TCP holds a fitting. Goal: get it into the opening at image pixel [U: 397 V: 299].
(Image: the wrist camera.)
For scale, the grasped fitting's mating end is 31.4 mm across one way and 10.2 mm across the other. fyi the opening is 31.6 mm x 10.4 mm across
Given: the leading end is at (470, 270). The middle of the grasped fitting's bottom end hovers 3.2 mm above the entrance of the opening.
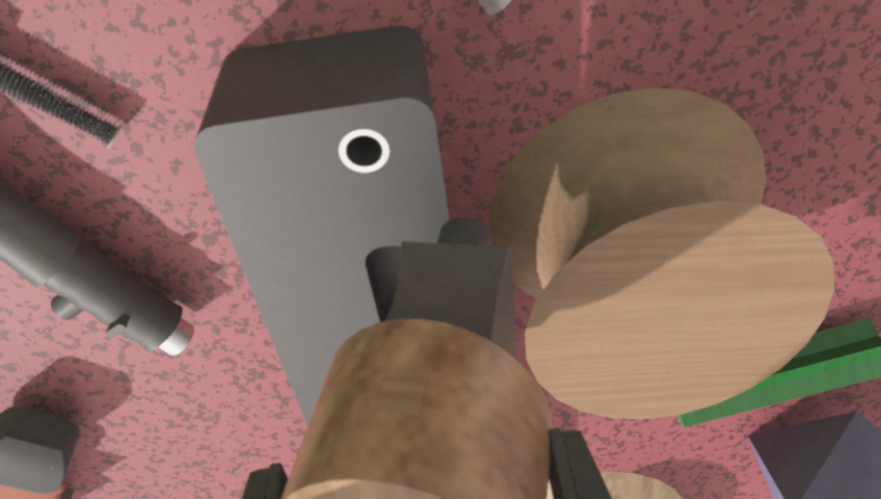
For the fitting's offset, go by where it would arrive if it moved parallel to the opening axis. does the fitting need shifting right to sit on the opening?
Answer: no
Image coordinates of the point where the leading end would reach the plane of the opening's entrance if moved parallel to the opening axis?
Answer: (468, 260)
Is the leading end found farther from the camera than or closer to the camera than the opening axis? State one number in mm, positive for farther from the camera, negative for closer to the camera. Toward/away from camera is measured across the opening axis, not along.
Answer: -9.5
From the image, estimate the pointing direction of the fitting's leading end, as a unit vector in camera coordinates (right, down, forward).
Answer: [0.18, -0.69, 0.70]
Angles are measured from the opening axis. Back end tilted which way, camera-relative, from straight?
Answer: Away from the camera.
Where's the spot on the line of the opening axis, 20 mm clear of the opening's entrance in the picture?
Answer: (400, 368)
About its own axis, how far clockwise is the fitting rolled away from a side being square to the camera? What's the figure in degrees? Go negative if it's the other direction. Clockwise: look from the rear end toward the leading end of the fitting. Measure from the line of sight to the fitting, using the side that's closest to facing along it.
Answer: -13
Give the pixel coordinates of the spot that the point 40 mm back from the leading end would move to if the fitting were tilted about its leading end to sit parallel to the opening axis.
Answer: (496, 428)
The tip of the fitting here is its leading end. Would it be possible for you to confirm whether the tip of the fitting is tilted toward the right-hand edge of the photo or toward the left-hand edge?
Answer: It is tilted toward the right-hand edge.
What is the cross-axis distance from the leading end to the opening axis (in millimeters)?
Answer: 19.0 mm
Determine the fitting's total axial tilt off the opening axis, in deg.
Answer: 16°
